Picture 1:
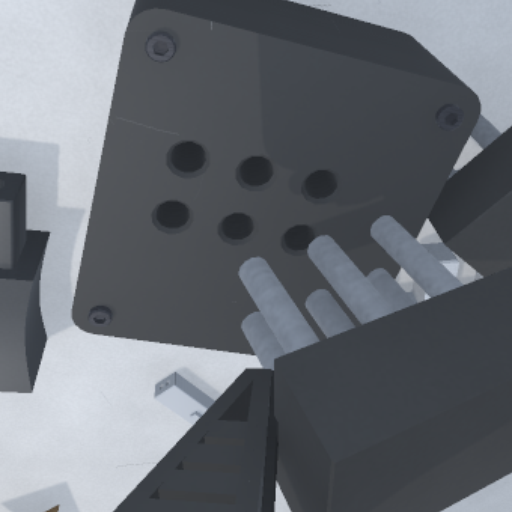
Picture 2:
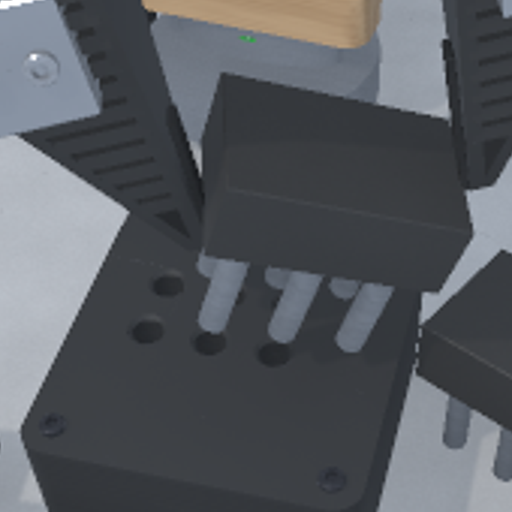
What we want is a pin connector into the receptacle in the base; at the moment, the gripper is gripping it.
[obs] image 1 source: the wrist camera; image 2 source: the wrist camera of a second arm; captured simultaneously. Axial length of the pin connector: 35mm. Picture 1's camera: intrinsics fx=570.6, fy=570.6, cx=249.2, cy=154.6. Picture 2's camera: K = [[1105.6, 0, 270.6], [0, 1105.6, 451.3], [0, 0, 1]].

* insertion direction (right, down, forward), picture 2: [0.04, 0.59, 0.80]
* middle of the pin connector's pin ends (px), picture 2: (279, 304)
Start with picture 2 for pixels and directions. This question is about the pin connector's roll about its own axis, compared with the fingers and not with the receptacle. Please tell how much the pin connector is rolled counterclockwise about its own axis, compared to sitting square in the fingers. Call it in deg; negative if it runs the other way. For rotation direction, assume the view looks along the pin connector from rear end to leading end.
-1
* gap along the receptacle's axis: 11 mm
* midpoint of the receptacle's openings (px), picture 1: (247, 201)
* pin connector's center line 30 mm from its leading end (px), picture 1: (435, 425)
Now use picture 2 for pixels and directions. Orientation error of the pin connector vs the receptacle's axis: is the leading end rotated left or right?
left
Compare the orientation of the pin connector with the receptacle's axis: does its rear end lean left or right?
right
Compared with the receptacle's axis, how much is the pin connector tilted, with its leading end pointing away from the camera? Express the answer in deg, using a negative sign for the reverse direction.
3
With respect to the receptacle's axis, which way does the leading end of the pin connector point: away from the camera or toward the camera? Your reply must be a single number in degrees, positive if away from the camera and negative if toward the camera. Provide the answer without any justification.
3
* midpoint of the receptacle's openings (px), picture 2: (219, 316)
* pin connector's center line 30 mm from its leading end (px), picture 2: (336, 173)
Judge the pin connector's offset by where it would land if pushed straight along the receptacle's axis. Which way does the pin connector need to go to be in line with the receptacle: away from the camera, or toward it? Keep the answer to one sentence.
It needs to go away from the camera.
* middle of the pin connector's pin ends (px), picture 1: (318, 274)
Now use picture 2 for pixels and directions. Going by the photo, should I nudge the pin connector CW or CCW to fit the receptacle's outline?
Nudge it 18° CW.
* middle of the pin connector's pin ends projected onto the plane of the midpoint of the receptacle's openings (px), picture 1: (307, 235)
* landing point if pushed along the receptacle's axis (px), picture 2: (281, 346)
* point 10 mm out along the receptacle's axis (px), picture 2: (215, 277)
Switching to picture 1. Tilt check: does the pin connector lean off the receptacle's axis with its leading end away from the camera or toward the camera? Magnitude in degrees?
toward, 6°
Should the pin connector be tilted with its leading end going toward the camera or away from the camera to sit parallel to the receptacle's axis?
away
